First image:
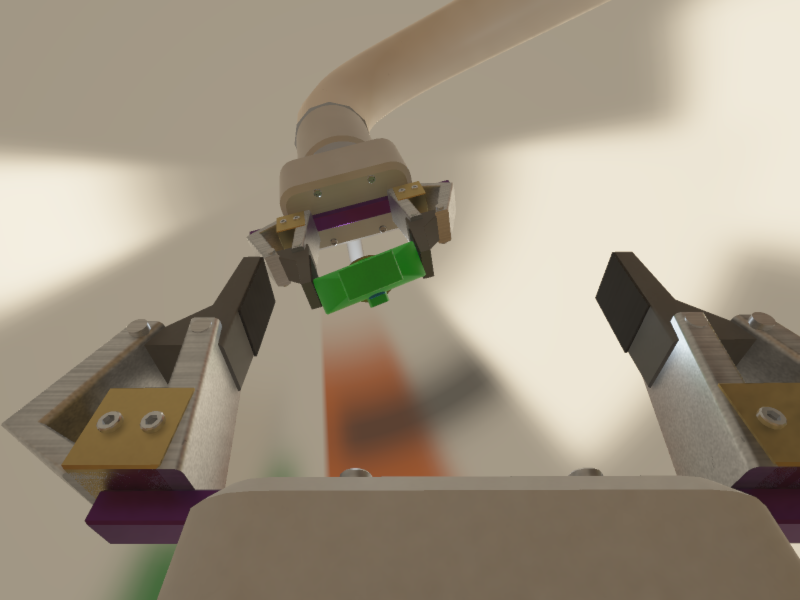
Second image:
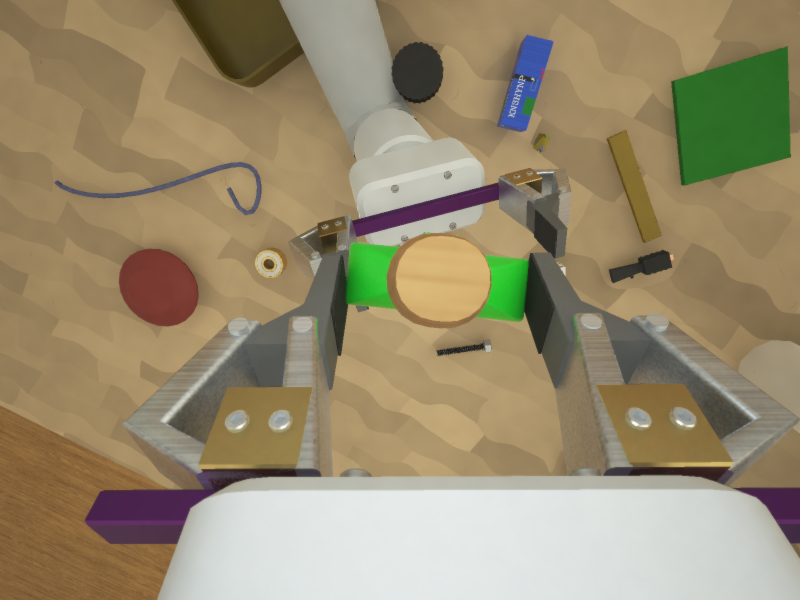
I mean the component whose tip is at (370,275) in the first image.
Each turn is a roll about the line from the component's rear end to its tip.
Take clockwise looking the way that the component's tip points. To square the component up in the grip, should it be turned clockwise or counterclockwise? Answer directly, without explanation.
counterclockwise
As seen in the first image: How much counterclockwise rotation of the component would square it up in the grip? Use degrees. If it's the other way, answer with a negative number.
-7
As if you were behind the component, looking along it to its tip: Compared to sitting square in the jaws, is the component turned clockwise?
yes
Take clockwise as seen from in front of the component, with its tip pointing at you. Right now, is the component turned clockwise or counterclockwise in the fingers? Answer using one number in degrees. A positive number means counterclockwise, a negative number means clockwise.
7
